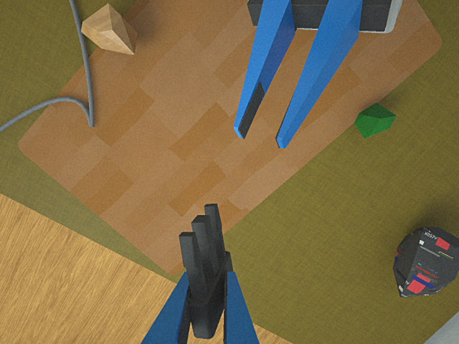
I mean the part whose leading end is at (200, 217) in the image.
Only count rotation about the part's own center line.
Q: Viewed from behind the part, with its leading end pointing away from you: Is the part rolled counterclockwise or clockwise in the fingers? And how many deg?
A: 15 deg counterclockwise
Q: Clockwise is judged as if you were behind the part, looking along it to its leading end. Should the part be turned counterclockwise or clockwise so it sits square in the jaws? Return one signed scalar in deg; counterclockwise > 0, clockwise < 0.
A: -15
